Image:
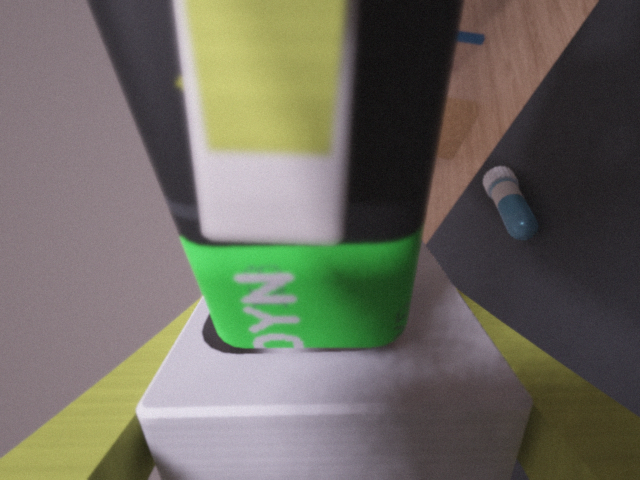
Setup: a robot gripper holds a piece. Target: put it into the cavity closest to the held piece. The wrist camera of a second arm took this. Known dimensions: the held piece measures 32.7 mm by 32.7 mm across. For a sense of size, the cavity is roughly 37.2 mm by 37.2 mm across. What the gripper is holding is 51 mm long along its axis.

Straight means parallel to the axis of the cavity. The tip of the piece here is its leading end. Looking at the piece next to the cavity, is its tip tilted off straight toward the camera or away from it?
Its tip is tilted off away from the camera.
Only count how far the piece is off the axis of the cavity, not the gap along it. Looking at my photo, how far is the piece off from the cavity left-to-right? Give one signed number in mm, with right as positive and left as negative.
+2.3 mm
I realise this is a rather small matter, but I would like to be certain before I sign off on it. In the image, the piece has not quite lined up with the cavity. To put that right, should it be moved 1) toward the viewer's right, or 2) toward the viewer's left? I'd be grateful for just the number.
2
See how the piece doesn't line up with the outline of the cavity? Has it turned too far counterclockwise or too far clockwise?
clockwise
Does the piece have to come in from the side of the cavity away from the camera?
No
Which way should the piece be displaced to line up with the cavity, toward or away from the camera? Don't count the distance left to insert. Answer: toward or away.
away
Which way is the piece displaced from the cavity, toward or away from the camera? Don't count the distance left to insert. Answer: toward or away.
toward
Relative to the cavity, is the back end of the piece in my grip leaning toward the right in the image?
No
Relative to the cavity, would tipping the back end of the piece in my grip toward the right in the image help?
Yes
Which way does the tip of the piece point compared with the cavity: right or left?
Right
